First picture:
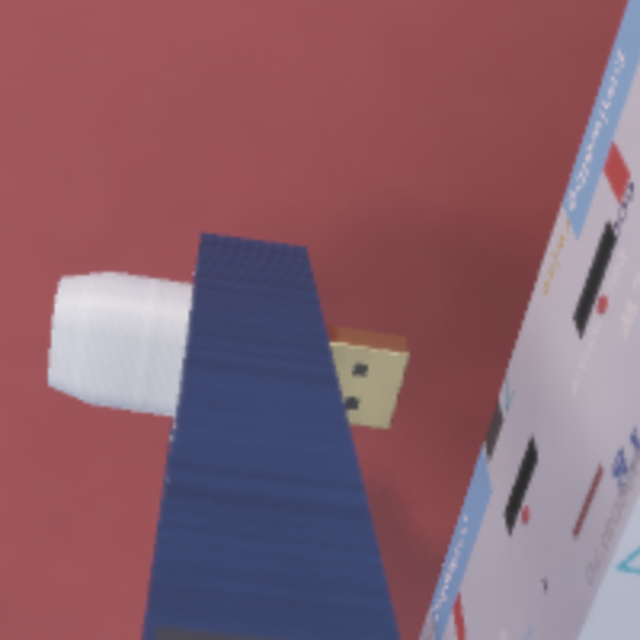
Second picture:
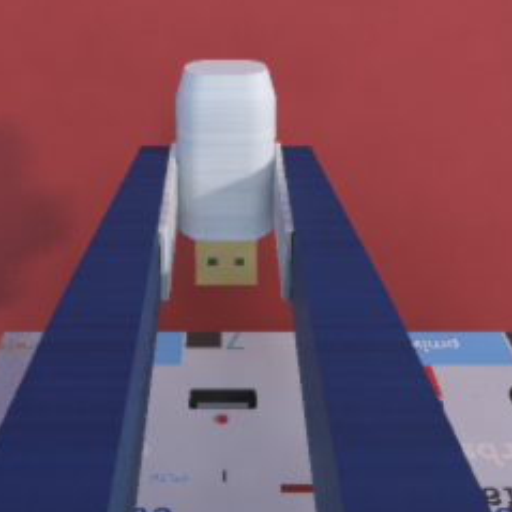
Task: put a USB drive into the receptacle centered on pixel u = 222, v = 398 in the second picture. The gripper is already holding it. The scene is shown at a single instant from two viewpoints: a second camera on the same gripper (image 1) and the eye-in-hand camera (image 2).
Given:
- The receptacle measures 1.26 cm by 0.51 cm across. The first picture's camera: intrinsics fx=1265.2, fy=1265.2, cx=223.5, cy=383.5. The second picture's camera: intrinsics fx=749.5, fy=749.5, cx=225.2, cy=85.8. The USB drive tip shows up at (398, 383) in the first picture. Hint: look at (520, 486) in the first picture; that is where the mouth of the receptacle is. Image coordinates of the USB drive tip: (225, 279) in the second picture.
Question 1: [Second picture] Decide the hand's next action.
Move the USB drive 1 mm left and 18 mm closer to the camera. Then slide it straight in.
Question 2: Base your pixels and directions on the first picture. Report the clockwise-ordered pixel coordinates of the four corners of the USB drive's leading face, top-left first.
(407, 336), (410, 354), (389, 430), (387, 410)
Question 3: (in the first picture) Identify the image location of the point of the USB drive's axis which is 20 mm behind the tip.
(247, 360)
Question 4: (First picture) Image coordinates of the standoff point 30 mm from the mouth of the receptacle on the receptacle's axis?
(273, 449)
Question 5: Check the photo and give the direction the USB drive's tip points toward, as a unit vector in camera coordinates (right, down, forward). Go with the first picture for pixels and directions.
[0.99, 0.15, 0.04]
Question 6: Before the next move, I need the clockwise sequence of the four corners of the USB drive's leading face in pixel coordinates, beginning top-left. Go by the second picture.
(196, 273), (255, 273), (255, 286), (195, 286)
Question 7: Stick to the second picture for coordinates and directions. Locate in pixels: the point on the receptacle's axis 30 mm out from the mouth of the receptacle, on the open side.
(222, 258)
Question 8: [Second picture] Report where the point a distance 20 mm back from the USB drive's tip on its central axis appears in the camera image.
(225, 190)
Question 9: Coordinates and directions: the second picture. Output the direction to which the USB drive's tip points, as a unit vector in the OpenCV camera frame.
[0.00, 0.94, 0.33]
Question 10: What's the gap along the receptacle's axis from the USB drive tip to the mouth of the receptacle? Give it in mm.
14 mm
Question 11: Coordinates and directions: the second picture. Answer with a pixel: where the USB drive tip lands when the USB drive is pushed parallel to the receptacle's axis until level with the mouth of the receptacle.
(225, 337)
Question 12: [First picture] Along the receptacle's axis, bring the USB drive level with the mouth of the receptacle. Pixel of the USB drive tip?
(502, 399)
